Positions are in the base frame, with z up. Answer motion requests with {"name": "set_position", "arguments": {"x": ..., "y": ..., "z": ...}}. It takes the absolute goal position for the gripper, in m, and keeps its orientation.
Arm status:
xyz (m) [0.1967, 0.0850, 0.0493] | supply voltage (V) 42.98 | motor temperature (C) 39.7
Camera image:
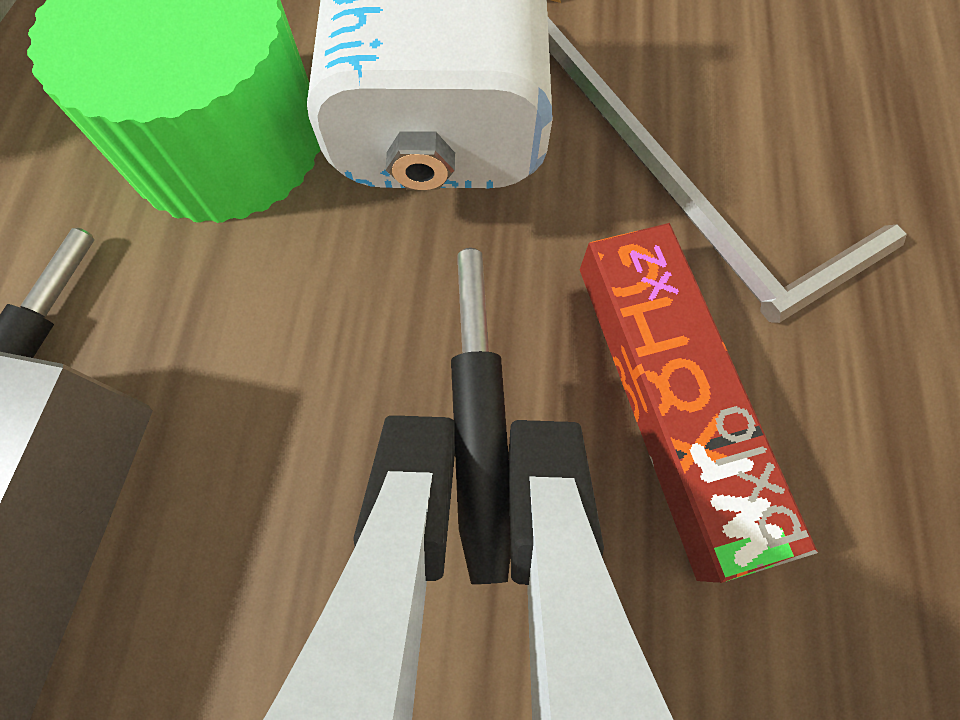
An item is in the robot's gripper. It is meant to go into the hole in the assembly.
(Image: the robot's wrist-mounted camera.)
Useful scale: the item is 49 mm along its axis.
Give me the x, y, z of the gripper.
[0.1967, 0.0850, 0.0493]
